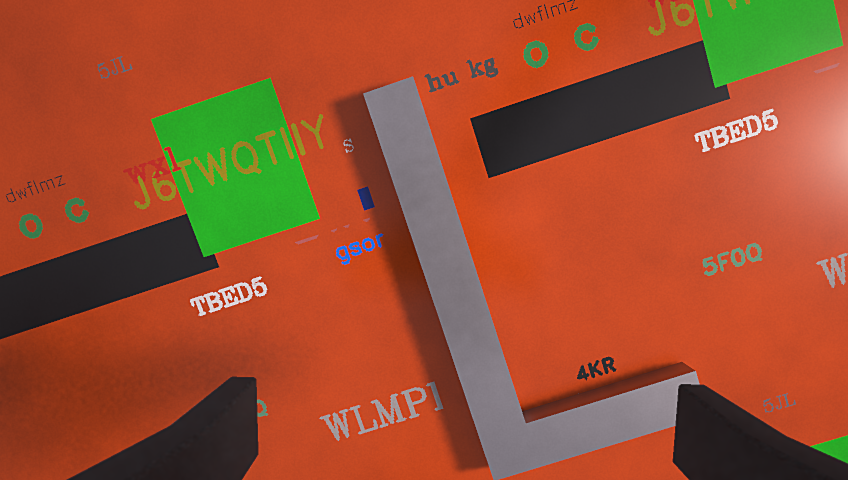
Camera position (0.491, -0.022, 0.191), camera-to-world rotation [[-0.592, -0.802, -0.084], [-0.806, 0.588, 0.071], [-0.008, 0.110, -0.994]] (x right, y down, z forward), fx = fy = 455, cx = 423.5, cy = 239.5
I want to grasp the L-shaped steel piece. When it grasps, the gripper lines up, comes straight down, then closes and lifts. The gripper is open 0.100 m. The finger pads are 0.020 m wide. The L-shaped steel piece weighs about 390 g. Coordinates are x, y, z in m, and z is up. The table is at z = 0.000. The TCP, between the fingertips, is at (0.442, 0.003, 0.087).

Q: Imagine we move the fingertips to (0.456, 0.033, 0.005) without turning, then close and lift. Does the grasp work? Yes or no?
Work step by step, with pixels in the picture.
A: Open fingertips: (254, 333) and (491, 337)
Their height above the table: 0.005 m
Way in: a finger hits the L-shaped steel piece at (494, 364).
Answer: No

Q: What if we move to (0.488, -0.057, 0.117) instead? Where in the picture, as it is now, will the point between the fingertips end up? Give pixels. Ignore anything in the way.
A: (623, 73)

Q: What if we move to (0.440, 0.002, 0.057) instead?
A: (464, 372)

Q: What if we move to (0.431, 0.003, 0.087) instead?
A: (491, 453)

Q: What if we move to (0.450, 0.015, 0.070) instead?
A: (407, 390)

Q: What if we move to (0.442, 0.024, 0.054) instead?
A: (401, 405)

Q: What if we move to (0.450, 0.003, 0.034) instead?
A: (440, 327)

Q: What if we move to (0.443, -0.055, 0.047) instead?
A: (601, 250)
